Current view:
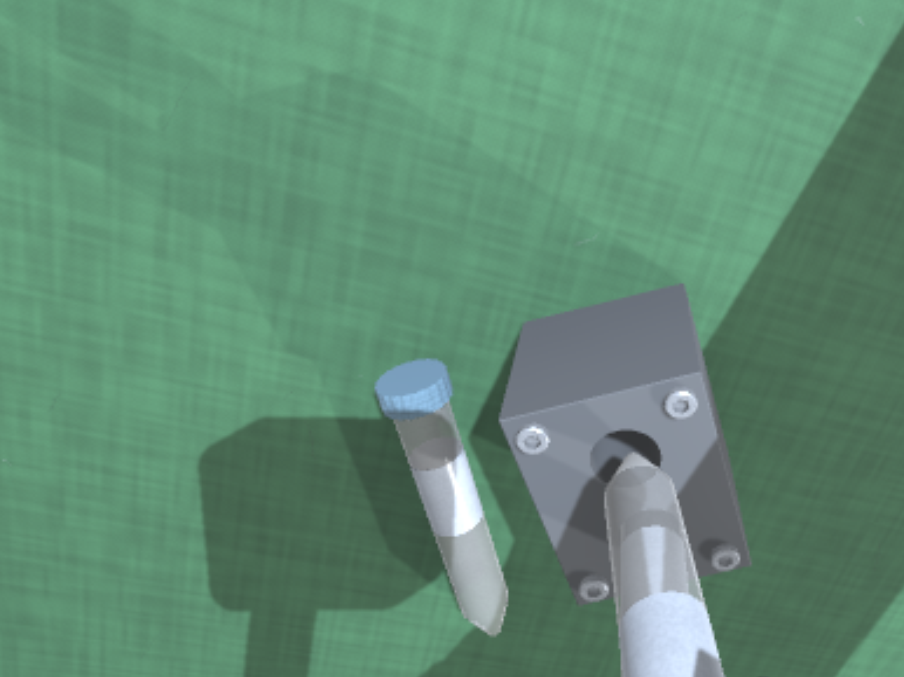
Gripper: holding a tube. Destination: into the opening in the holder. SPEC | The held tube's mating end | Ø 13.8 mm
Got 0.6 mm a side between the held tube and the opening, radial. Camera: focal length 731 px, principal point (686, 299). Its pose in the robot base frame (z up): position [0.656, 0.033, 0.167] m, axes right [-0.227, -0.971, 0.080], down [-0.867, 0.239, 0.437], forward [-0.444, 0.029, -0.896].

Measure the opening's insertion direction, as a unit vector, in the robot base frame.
[0.00, 0.00, -1.00]
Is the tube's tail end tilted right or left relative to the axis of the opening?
right
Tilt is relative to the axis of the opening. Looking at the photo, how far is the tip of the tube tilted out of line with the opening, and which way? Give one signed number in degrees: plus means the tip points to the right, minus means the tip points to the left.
-5°
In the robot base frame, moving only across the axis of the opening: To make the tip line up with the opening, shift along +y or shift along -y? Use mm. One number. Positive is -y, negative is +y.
-1.7
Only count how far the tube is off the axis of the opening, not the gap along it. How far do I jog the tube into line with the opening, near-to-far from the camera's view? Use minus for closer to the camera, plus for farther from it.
+1.1 mm
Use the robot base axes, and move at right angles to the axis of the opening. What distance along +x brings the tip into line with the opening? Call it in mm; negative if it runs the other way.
-0.7
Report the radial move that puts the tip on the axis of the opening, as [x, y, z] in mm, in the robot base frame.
[-0.7, 1.7, 0.0]
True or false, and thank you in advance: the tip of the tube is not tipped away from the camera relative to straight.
False
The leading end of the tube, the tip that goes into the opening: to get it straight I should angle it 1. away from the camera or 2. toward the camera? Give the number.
2
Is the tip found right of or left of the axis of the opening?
right
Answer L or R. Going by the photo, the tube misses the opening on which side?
R
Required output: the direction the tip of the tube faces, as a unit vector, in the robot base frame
[-0.05, 0.11, -0.99]
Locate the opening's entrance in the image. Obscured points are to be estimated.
(625, 459)
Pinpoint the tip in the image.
(633, 459)
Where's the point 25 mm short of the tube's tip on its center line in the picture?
(647, 539)
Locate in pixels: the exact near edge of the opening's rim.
(625, 429)
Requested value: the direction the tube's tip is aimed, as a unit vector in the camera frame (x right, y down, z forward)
[-0.17, -0.37, 0.91]
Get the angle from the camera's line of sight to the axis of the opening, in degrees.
38
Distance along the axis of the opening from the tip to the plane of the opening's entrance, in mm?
1.6 mm
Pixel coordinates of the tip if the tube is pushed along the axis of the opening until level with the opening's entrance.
(632, 454)
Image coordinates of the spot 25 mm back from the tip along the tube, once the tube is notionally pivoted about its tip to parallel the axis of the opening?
(635, 548)
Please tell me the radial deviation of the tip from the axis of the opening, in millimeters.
1.8
